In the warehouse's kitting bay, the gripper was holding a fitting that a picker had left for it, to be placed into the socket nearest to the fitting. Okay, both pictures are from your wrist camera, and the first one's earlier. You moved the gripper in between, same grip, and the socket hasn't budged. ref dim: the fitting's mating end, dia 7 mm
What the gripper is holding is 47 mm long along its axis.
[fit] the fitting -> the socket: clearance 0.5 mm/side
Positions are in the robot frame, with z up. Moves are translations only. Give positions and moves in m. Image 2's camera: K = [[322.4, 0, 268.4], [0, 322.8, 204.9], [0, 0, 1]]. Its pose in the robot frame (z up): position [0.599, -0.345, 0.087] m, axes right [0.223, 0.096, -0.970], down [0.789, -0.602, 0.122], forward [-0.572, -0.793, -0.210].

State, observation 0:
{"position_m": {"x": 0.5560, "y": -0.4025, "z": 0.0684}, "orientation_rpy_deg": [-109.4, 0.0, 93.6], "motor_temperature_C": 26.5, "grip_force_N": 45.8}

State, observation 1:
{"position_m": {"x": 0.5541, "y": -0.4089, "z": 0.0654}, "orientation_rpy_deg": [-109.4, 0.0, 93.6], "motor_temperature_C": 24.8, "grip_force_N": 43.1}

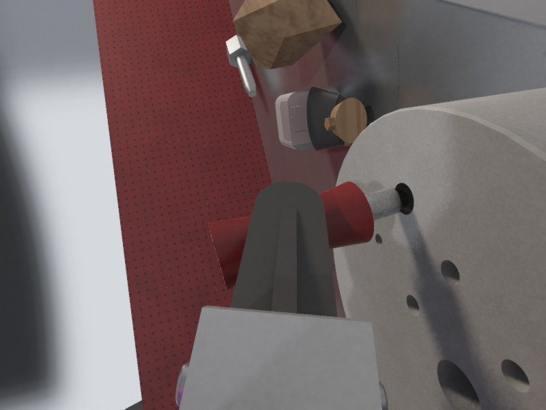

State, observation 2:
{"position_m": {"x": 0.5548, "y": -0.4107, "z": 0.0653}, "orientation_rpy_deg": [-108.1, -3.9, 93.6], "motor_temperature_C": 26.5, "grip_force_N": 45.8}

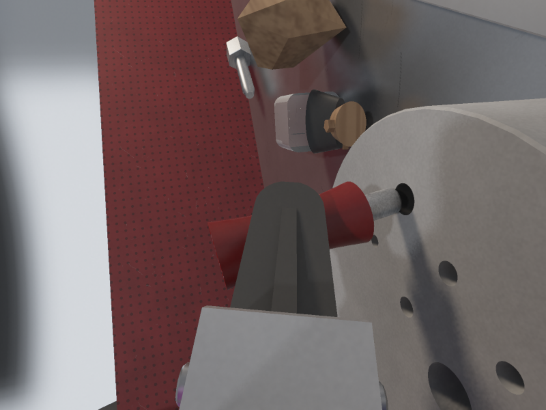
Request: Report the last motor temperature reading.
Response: 26.5 C

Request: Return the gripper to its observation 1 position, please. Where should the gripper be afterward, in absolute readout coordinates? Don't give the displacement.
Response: {"x": 0.5541, "y": -0.4089, "z": 0.0654}

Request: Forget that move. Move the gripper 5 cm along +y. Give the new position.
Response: {"x": 0.5548, "y": -0.3607, "z": 0.0653}
